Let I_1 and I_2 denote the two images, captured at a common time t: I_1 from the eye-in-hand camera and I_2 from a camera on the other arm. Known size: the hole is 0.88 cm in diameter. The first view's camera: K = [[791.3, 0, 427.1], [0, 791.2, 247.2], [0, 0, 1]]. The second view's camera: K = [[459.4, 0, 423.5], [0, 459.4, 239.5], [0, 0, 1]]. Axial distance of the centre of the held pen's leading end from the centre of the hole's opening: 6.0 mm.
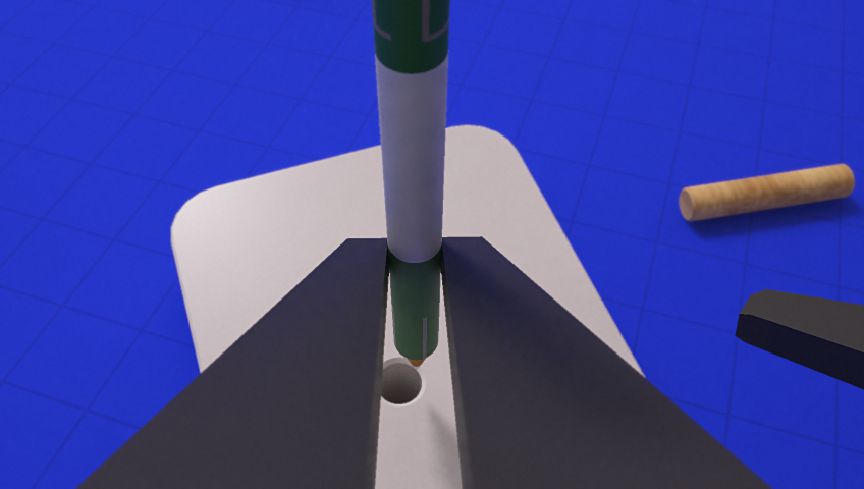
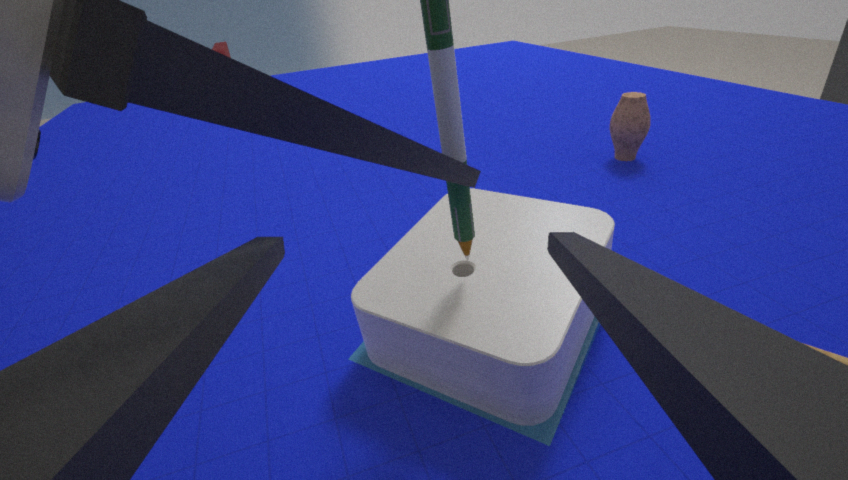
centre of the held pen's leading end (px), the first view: [416, 367]
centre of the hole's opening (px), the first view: [399, 381]
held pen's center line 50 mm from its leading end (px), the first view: [414, 206]
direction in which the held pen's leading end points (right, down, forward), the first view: [0.00, 0.56, 0.83]
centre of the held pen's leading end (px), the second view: [467, 259]
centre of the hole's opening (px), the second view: [462, 268]
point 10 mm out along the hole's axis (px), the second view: [460, 248]
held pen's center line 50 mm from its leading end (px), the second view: [451, 137]
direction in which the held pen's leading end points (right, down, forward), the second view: [0.15, 0.82, 0.56]
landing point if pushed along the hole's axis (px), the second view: [468, 271]
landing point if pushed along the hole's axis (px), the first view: [416, 381]

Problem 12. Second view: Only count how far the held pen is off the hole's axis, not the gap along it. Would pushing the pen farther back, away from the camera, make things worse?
No

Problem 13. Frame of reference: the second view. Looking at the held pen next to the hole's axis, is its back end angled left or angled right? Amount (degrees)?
left, 1 deg

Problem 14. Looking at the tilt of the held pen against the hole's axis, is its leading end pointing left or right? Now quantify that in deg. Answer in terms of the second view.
right, 1 deg

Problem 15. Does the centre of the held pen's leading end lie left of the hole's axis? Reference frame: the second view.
no

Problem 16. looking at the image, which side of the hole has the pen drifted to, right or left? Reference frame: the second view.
right

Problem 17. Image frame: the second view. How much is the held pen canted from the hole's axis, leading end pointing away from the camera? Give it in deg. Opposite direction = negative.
-1

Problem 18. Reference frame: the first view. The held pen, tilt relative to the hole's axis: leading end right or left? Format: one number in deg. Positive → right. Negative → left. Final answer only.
1
